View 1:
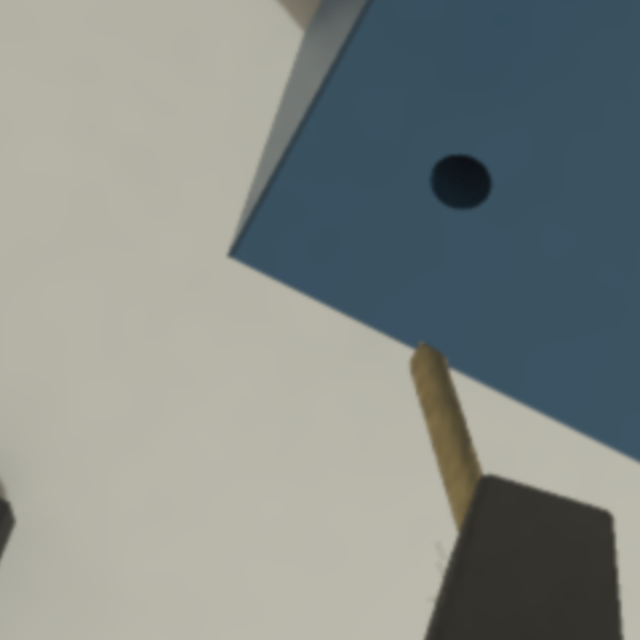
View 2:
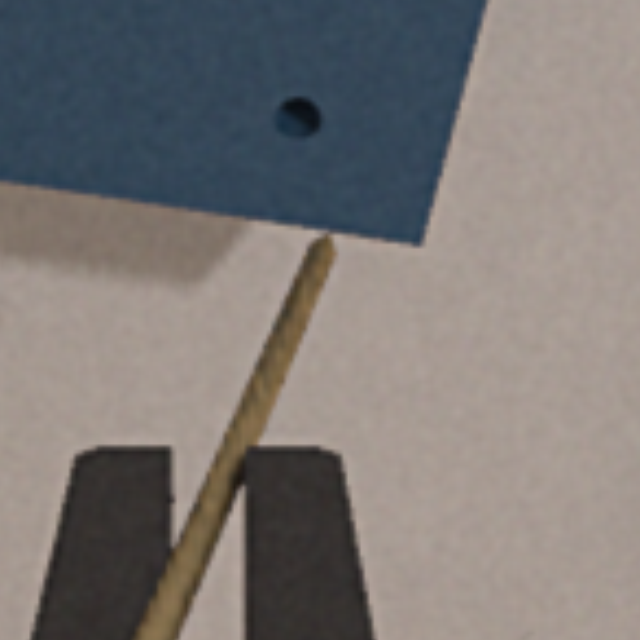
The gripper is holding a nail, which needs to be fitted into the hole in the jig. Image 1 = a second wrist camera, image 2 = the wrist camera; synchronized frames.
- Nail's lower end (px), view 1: x=421, y=344
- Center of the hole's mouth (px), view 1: x=460, y=182
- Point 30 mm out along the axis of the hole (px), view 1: x=408, y=426
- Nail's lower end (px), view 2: x=329, y=235
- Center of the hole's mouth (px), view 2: x=298, y=118
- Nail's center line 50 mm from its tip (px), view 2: x=181, y=580
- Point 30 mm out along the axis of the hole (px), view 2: x=305, y=330
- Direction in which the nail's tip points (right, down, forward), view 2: [0.19, -0.50, 0.85]
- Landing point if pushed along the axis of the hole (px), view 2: x=323, y=119
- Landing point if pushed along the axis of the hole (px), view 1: x=450, y=208

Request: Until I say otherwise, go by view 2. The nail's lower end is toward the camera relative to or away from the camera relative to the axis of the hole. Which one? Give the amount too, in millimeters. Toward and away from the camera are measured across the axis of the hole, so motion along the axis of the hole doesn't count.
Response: 0 mm

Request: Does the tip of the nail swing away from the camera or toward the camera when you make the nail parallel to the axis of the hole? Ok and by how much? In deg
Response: Toward, 11 degrees

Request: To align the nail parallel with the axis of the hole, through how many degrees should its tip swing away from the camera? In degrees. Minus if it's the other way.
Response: -11

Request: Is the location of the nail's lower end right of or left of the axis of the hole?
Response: Right

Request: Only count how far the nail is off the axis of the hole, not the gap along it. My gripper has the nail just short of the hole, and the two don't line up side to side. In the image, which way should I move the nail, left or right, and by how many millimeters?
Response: Left, 2 mm

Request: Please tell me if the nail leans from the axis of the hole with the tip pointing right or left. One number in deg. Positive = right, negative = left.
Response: 11

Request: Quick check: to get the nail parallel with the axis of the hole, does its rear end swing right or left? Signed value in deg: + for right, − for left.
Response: 11

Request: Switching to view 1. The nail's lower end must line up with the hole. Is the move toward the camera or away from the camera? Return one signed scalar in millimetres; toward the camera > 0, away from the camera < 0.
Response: 2

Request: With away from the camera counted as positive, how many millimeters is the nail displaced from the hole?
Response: 2 mm
